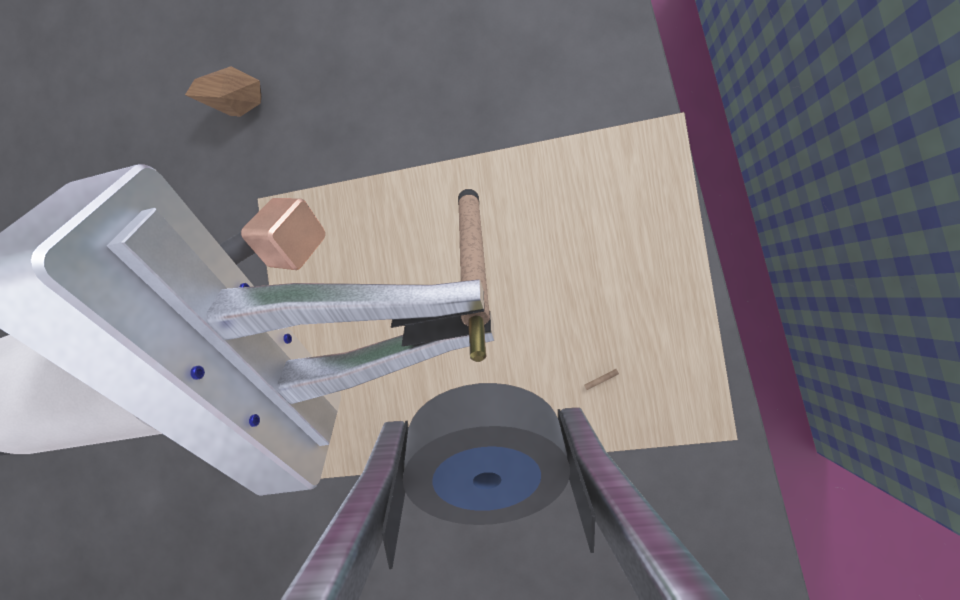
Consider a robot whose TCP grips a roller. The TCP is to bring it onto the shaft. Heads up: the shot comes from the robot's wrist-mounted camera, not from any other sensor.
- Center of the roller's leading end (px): [484, 434]
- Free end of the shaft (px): [478, 358]
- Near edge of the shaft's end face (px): [478, 355]
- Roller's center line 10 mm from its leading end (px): [486, 465]
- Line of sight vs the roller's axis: 52 degrees
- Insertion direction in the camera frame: [-0.06, -0.69, 0.73]
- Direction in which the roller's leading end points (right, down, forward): [-0.05, -0.56, 0.83]
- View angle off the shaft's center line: 52 degrees
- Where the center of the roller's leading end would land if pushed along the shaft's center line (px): [478, 348]
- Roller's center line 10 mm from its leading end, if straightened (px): [486, 469]

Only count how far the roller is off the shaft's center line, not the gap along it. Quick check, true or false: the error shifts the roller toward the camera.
True

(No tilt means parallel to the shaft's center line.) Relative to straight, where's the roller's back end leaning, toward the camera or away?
It's leaning toward the camera.

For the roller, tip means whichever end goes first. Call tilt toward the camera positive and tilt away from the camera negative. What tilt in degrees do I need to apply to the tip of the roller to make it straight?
+9°
